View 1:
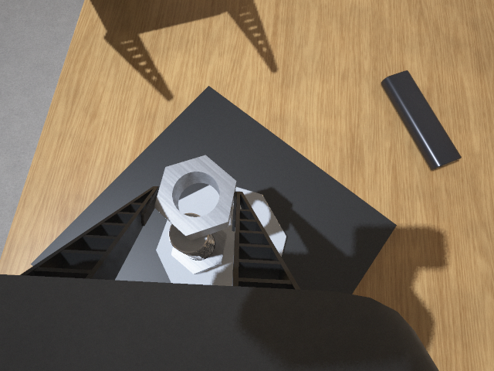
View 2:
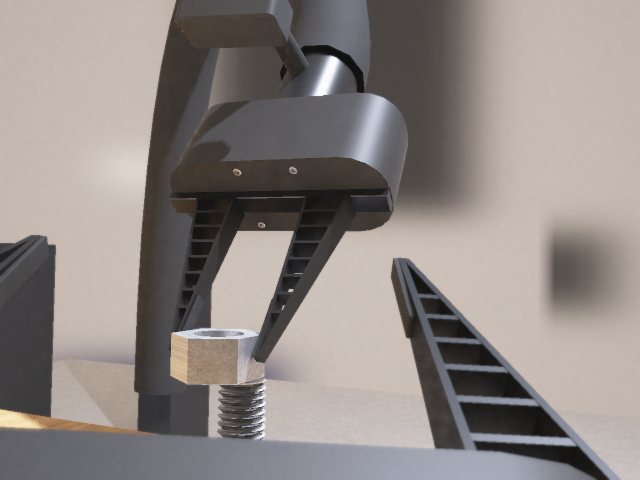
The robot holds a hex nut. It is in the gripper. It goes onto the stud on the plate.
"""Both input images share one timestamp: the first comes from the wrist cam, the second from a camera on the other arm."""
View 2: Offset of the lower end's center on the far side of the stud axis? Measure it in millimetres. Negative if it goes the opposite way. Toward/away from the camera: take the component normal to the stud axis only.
-13
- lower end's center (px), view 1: (199, 203)
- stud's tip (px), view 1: (189, 232)
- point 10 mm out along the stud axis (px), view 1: (186, 229)
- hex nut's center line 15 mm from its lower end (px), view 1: (197, 196)
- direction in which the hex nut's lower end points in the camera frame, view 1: [-0.05, 0.29, 0.96]
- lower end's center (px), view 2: (217, 376)
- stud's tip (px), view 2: (242, 377)
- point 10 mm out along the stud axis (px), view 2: (243, 357)
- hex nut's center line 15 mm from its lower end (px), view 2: (218, 344)
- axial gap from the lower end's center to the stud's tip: 3 mm
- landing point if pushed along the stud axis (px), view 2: (217, 382)
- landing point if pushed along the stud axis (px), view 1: (200, 204)
